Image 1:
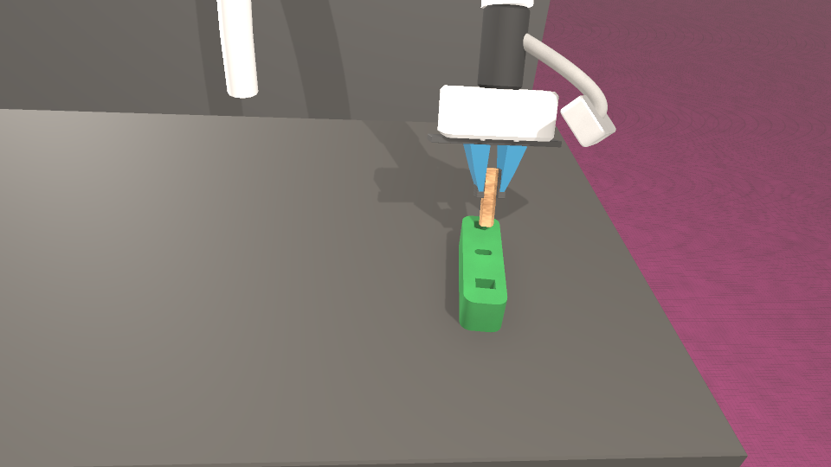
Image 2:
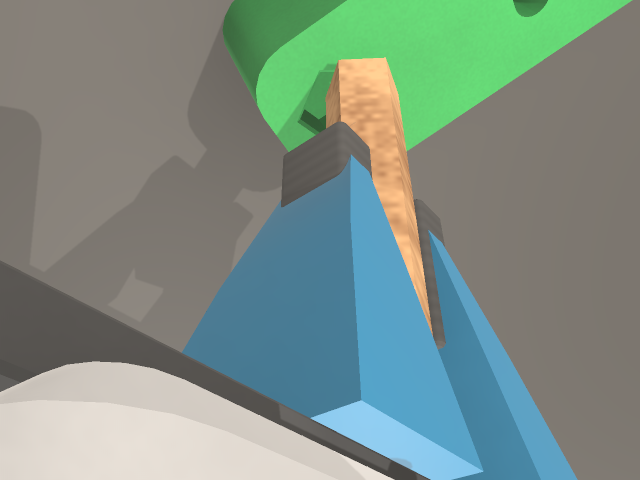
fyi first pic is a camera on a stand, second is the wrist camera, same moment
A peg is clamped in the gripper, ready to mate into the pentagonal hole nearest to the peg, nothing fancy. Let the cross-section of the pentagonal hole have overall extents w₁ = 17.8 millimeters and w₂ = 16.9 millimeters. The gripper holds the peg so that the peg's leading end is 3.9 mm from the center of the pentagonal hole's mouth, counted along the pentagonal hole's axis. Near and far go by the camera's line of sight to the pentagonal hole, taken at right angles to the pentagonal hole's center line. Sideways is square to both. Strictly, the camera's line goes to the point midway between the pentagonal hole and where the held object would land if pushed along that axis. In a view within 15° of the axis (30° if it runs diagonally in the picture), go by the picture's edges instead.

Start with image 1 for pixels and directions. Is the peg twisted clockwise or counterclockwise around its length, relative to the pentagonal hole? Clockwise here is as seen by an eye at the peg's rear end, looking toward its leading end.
counterclockwise
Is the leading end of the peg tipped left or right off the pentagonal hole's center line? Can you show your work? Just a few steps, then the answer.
Leading end at (486, 225)
50 mm back along its center line: (490, 177)
If it were straight, that would be at (493, 184)
The difference has a component of 3.6 px left
At about 1.01 px/mm, that's 3.6 / 1.01 = 3.6 mm
Its rear end leans asin(3.6 / 50) = 4° that way, so its leading end points right
=> right
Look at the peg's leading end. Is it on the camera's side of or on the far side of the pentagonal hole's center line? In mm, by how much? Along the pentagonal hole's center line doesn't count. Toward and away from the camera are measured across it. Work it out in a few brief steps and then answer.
Image 1: leading end at (486, 225), pentagonal hole at (481, 224)
Image 2: leading end at (361, 85), pentagonal hole at (341, 106)
Let g be the gap along the axis, d the offset away from image 1's camera, and s the offset to the right in image 1
s ≈ 4.6 mm
In image 1 it looks 0.3 mm out along the axis: 0.82 g + 0.58 d = 0.3
In image 2 it looks 5.8 mm across the axis (right is positive): -0.97 d + 0.22 s = 5.8
Solving: g = 3.9 mm, d = -4.9 mm
=> 4.9 mm to the camera's side
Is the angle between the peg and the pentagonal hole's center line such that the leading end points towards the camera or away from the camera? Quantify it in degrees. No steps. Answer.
20° towards
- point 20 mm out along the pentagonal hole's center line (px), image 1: (484, 209)
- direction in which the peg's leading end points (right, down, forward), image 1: [-0.06, 0.96, 0.28]
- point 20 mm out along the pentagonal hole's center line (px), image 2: (376, 152)
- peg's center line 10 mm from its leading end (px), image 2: (364, 117)
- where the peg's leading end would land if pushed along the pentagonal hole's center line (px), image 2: (355, 78)
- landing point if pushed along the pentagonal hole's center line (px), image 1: (485, 228)
